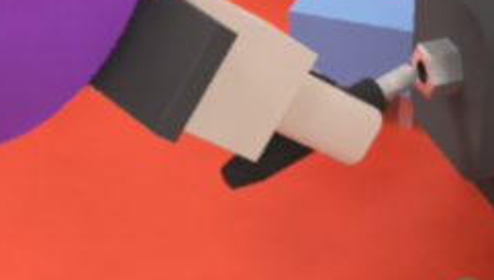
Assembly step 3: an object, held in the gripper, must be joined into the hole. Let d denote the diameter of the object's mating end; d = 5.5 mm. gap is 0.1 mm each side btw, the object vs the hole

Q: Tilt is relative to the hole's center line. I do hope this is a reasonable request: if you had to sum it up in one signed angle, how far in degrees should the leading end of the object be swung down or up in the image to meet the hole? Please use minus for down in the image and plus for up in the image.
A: -15.2°
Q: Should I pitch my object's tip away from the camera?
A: No.
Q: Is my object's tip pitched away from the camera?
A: Yes.
